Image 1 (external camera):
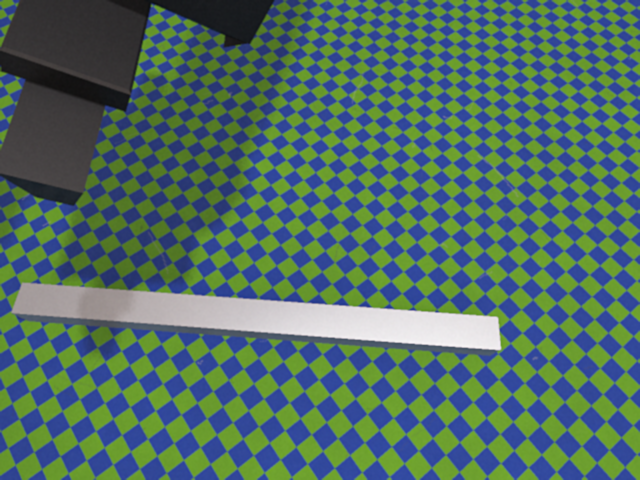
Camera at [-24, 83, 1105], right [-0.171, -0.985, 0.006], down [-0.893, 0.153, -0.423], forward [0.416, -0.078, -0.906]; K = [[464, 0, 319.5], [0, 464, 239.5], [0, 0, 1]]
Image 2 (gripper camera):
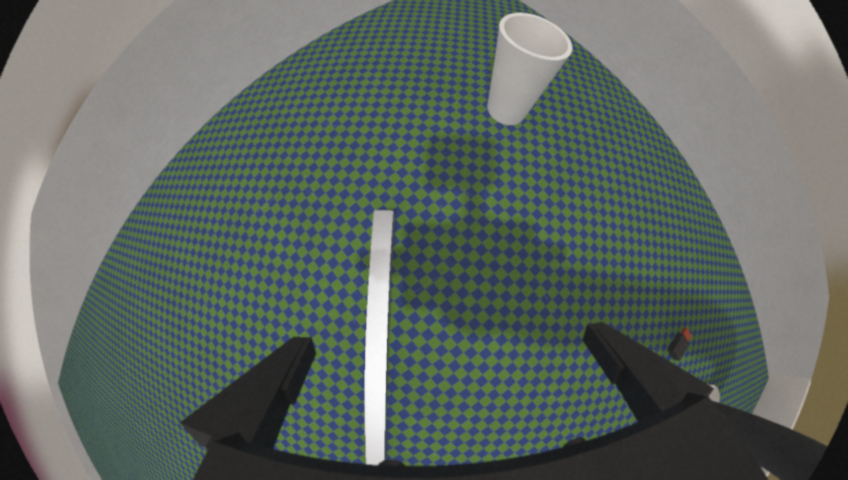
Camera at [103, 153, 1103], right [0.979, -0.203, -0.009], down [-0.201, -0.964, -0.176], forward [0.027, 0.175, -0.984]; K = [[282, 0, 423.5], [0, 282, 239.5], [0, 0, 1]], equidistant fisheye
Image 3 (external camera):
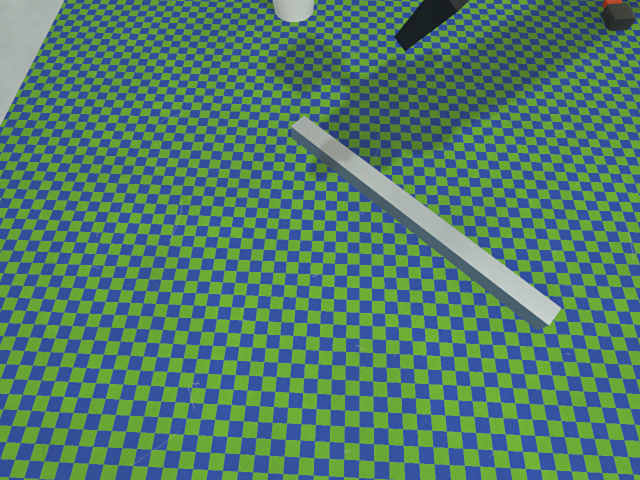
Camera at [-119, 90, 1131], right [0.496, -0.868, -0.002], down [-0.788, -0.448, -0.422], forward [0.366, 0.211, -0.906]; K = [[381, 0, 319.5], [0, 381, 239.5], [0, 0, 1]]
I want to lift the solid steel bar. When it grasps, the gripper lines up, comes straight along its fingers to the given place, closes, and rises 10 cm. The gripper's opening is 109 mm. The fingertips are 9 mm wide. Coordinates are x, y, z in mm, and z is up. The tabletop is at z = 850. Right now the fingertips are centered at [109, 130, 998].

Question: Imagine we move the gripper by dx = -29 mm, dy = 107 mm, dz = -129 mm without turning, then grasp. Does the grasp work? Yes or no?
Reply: No

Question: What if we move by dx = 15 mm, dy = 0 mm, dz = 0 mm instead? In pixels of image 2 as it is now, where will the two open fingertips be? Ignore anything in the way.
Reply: [350, 339] and [611, 319]

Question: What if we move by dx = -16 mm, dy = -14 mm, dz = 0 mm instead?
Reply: [288, 381] and [555, 375]

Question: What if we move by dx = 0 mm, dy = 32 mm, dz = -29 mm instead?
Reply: [325, 271] and [542, 264]

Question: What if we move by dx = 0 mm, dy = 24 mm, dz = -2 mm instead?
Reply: [305, 284] and [571, 275]

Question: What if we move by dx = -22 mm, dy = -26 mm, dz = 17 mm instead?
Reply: [263, 421] and [563, 420]

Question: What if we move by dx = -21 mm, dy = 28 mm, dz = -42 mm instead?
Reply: [300, 286] and [499, 282]

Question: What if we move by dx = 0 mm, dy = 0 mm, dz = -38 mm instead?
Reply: [342, 332] and [547, 323]
